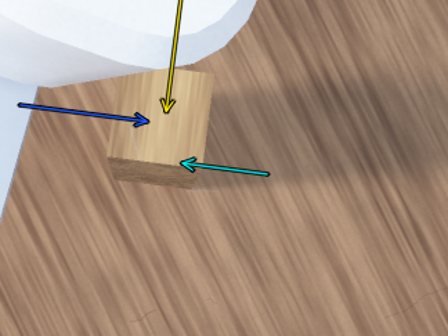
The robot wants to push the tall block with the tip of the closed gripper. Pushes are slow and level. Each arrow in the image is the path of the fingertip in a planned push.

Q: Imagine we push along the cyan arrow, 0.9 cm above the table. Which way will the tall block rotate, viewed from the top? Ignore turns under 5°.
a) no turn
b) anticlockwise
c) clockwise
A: c

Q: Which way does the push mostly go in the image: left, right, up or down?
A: left

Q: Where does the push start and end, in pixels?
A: From [267, 174] to [182, 163]
